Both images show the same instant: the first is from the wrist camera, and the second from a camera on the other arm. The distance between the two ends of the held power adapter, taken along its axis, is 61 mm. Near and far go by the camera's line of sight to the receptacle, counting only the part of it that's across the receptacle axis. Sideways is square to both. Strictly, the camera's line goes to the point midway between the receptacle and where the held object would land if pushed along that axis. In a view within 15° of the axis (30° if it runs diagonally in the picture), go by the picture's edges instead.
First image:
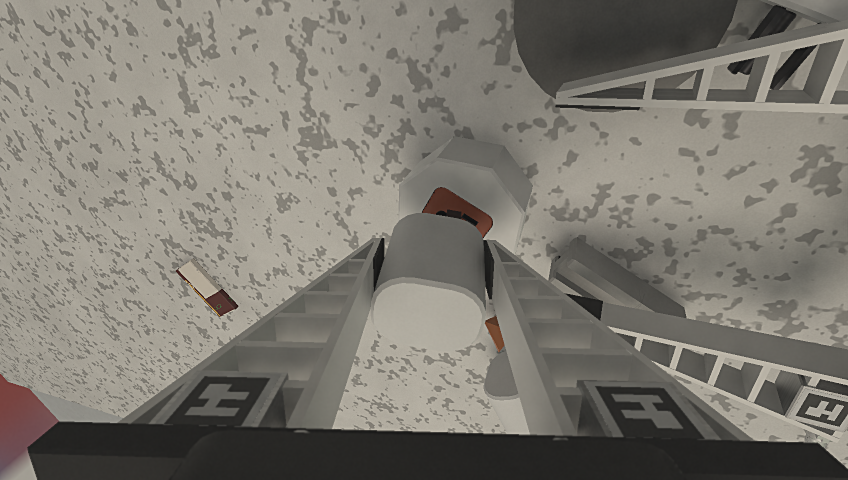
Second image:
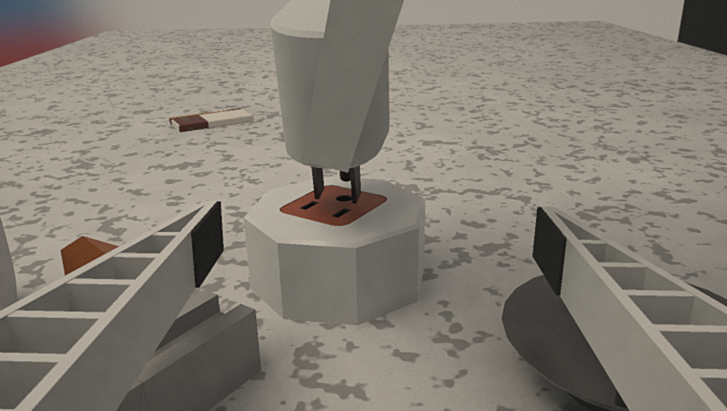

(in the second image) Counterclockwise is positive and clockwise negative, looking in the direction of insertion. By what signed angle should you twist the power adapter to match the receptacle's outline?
-18°
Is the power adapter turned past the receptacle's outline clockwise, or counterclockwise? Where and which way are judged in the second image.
counterclockwise
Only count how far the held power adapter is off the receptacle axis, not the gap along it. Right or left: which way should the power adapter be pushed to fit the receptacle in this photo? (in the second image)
It should be pushed to the left.
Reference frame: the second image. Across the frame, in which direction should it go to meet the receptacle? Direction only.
left
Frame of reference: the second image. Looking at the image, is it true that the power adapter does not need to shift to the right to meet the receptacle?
Yes
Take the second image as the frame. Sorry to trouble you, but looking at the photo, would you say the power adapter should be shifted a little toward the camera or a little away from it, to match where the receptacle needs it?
toward
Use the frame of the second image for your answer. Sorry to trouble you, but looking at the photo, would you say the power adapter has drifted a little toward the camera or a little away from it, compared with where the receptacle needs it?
away
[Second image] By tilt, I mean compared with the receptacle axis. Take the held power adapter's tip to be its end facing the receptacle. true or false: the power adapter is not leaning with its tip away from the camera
false
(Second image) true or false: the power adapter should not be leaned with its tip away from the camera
true
